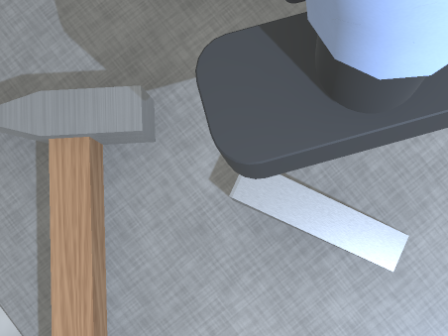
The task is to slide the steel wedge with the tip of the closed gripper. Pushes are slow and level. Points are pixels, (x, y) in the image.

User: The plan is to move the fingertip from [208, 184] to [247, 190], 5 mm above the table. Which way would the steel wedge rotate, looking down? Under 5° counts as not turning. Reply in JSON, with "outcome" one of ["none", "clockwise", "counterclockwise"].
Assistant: {"outcome": "none"}
